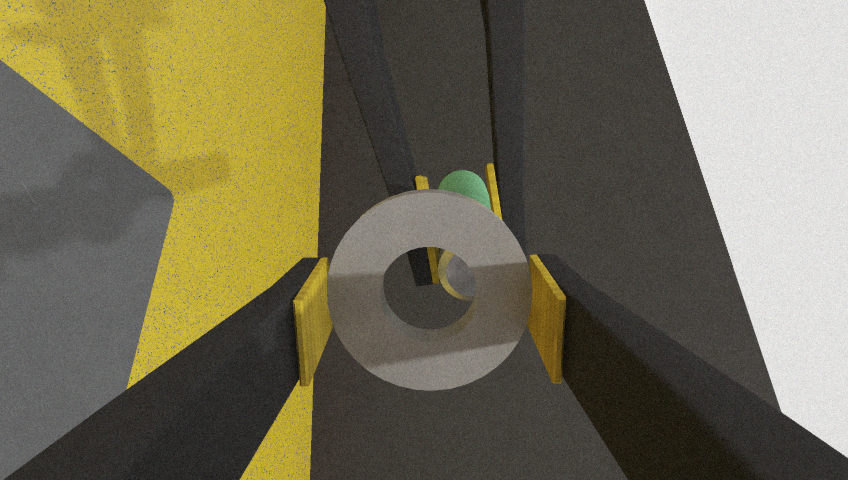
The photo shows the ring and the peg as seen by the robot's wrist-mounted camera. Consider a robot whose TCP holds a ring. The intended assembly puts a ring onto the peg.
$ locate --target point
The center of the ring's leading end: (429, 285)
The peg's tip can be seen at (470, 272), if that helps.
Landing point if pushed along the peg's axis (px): (430, 275)
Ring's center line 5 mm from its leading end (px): (429, 291)
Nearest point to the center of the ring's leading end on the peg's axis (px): (471, 282)
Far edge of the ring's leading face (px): (430, 375)

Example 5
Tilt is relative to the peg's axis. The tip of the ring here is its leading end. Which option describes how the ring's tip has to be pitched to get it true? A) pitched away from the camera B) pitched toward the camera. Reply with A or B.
B

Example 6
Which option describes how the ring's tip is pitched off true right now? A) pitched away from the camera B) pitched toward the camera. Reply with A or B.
A
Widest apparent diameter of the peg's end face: 49 px
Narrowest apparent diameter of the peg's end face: 46 px
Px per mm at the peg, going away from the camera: 3.9
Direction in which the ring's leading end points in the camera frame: [0.03, -0.19, 0.98]

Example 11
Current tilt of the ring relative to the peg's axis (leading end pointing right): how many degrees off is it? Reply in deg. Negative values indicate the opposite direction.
-1

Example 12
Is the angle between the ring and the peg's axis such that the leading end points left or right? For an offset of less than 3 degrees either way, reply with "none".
none
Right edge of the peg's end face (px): (495, 272)
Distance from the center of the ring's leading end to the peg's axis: 10 mm
